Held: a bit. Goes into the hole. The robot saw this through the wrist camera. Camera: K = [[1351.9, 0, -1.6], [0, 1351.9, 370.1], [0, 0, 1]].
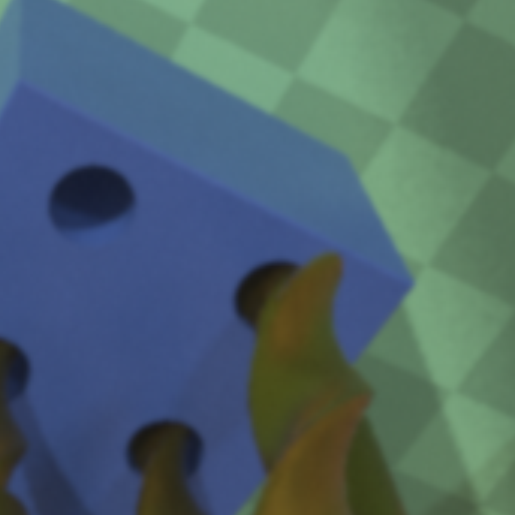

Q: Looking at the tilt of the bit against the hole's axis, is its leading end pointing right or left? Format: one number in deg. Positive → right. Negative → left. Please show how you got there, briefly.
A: Leading end at [307, 295]
30 mm back along its center line: [312, 441]
If it were straight, that would be at [363, 444]
The difference has a component of 49.9 px left
At about 10.92 px/mm, that's 49.9 / 10.92 = 4.6 mm
Its back end leans asin(4.6 / 30) = 9° that way, so its leading end points right
Answer: 9
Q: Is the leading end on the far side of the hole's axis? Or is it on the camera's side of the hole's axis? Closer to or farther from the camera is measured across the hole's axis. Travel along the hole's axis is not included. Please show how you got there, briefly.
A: Leading end at [307, 295], hole at [92, 206]
Gap along the axis ≈ 43.4 mm
Pushed straight in, it lands at [252, 151]
Its miss has a component of 14.5 px towards the camera
Scale that way ≈ 6.5 px/mm
Offset = 14.5 / 6.5 = 2.2 mm
Answer: camera's side
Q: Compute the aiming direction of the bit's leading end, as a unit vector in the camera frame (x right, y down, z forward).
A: [0.18, -0.51, 0.84]
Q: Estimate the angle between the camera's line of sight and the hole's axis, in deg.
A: 24°
